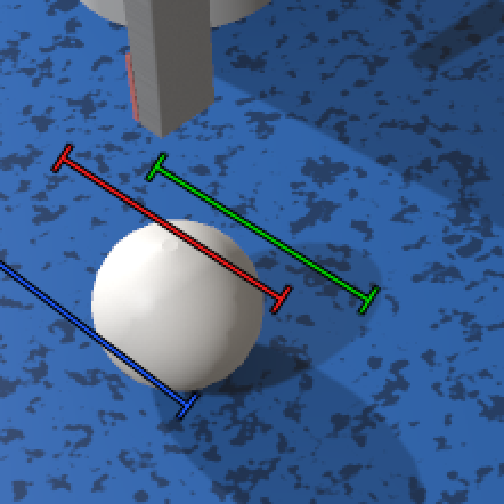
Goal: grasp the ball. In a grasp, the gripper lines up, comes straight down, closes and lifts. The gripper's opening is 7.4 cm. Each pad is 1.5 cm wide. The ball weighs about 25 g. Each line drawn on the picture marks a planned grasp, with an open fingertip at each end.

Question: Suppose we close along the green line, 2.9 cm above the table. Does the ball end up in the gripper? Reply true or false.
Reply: false
